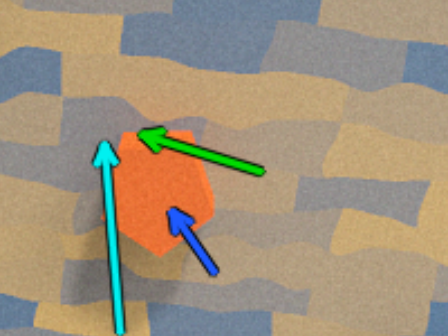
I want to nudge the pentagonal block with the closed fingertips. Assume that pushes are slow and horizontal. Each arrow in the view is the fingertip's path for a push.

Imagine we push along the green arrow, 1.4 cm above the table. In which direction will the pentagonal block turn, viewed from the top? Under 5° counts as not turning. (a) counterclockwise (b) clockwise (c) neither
a
